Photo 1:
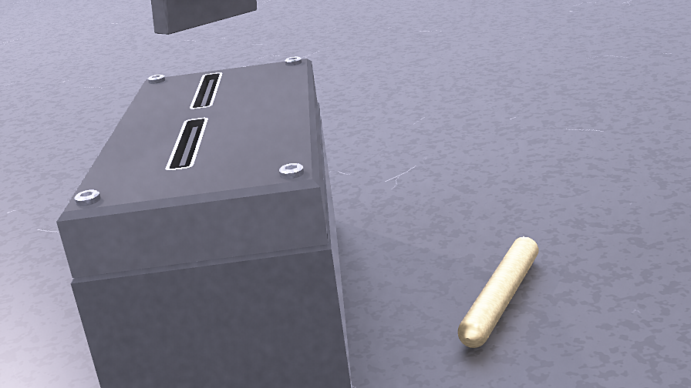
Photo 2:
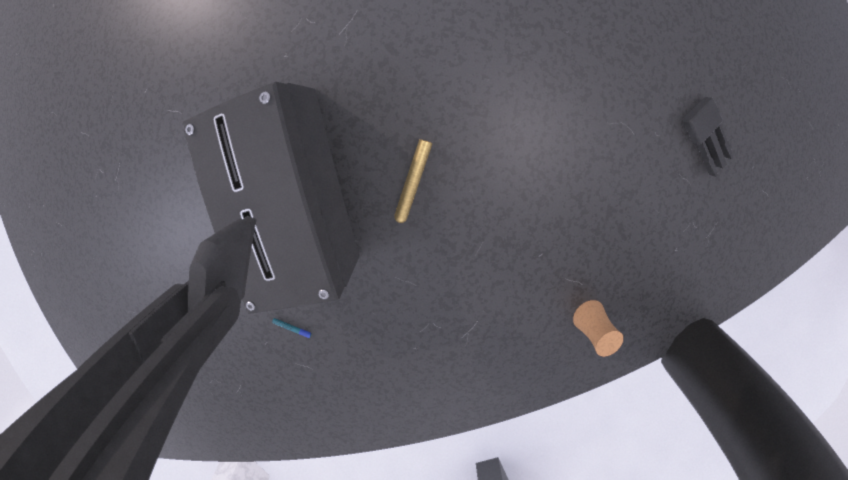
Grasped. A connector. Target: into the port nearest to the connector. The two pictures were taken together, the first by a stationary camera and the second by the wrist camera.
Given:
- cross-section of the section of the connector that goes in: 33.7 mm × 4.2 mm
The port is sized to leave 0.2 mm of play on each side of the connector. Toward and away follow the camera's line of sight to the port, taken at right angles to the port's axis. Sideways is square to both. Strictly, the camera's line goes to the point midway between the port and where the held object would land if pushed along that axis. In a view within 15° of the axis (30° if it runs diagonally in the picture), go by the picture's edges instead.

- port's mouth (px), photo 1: [188, 141]
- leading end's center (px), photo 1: [209, 21]
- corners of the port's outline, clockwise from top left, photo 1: [187, 120], [205, 118], [189, 166], [168, 169]
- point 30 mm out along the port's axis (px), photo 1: [162, 16]
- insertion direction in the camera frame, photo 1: [0.12, 0.91, 0.40]
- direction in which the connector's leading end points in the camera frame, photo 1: [0.02, 0.93, 0.37]
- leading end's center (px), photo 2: [245, 258]
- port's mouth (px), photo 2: [257, 245]
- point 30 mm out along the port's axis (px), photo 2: [225, 273]
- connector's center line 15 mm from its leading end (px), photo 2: [229, 273]
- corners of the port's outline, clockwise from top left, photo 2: [241, 212], [249, 210], [273, 277], [265, 279]
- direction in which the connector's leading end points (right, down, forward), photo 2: [-0.09, -0.30, 0.95]
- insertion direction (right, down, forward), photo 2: [0.00, -0.34, 0.94]
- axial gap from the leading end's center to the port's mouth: 27.0 mm
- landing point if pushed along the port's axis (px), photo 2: [272, 234]
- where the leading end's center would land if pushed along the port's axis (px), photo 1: [229, 131]
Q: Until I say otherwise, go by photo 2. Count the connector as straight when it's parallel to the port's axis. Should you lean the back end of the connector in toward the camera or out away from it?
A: away
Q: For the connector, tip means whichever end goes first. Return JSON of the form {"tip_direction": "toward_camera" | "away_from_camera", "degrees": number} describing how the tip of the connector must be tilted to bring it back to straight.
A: {"tip_direction": "toward_camera", "degrees": 6}
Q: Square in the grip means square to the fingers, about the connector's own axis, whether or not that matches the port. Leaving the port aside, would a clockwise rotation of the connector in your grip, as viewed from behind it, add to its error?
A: Yes
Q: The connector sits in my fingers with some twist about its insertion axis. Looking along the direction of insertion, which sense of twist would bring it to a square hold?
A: Counterclockwise
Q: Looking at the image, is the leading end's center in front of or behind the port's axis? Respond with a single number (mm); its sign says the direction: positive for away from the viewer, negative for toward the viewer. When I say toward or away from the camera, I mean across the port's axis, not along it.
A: -10.2
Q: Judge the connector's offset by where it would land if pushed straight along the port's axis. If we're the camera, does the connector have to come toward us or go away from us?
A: away from us
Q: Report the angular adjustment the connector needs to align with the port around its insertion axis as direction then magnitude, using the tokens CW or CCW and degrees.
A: CCW 31
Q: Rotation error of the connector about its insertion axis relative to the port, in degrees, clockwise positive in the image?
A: +31
